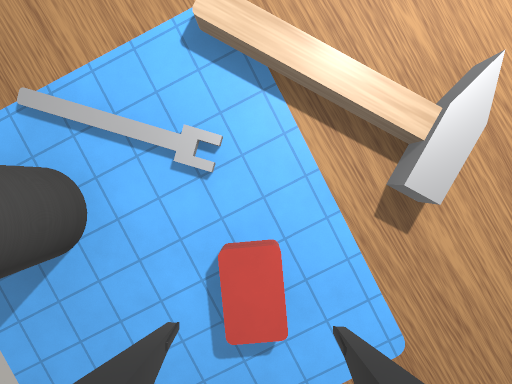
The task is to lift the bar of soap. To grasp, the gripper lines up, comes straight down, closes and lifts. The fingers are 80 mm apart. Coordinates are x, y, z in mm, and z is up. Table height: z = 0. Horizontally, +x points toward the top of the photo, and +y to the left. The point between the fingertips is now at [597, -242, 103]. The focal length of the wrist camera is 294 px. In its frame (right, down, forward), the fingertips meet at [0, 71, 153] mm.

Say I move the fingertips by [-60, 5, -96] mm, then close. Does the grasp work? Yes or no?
No
